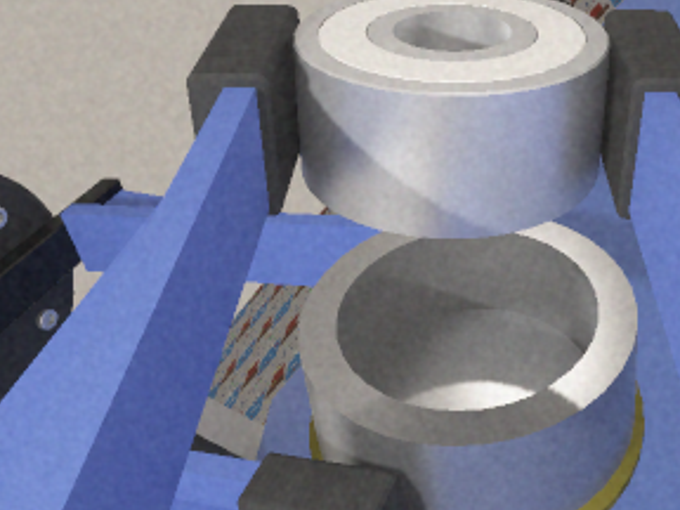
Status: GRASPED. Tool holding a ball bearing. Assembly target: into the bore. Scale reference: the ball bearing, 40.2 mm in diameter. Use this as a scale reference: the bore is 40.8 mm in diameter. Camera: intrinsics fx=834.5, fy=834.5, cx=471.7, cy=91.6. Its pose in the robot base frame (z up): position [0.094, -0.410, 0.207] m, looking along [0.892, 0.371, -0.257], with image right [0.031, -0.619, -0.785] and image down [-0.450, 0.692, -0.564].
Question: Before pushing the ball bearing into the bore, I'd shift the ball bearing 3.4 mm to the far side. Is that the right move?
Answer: Not yet. Tilt the ball bearing's tail end 5° left and 3° to the near side, pivoting on its leading end. Then make that move, and push it straight in.
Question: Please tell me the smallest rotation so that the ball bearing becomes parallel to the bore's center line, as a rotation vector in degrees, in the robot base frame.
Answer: [-5, -2, -2]
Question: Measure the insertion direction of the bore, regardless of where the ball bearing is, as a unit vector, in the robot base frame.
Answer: [0.00, 0.74, -0.67]
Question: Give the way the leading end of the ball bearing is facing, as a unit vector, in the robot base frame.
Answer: [-0.05, 0.80, -0.60]
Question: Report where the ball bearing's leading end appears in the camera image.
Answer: [450, 156]
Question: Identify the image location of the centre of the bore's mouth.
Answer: [466, 307]
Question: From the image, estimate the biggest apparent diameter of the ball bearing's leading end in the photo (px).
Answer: 297 px
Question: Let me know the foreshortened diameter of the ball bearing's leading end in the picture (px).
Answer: 142 px
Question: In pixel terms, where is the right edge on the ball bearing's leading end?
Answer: [595, 154]
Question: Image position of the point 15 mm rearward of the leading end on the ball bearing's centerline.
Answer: [451, 53]
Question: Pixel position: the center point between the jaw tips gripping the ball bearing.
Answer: [451, 71]
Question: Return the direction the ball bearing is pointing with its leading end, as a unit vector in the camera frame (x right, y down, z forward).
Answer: [-0.02, 0.91, 0.40]
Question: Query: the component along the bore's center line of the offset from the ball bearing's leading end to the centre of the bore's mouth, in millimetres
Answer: 29.6 mm
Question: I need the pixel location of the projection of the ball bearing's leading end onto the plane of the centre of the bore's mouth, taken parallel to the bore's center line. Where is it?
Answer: [465, 322]
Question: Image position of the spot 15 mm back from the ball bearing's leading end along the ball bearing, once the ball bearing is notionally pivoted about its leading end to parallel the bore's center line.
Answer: [441, 56]
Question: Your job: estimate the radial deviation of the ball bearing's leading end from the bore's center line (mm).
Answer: 3.4 mm
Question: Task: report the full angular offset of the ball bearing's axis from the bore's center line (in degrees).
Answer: 6°
